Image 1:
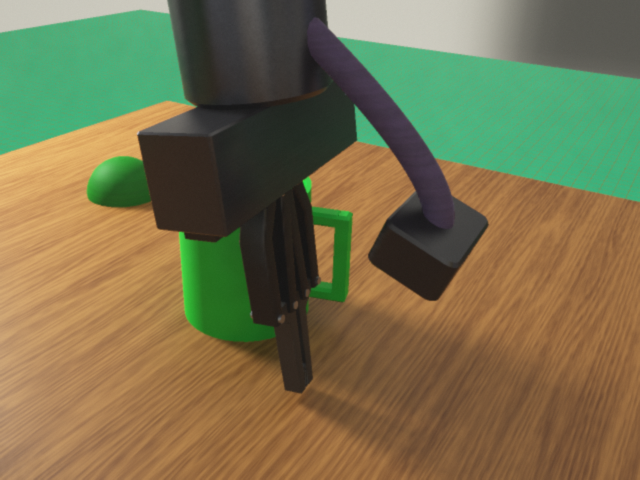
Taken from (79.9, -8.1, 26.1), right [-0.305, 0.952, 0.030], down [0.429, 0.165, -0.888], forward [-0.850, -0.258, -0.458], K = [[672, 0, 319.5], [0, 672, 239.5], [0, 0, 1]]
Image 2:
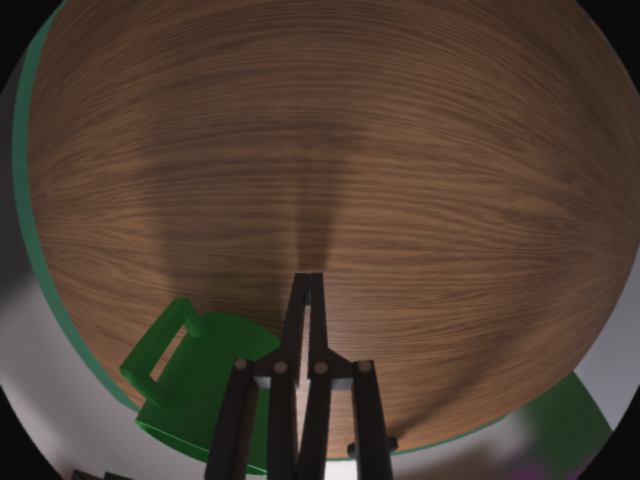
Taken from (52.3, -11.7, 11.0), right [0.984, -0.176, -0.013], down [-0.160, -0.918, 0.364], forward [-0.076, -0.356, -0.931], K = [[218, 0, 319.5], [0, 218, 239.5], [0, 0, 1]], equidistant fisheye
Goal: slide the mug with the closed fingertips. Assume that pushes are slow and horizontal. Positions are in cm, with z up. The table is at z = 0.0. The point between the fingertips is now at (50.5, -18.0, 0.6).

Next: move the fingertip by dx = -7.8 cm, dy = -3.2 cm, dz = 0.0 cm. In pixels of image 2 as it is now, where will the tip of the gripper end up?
(214, 328)

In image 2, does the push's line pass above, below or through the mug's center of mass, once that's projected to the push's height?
Above it

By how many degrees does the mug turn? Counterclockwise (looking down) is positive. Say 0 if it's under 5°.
42

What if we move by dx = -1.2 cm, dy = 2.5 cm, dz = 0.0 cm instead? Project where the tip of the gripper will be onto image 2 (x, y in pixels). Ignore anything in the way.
(277, 242)
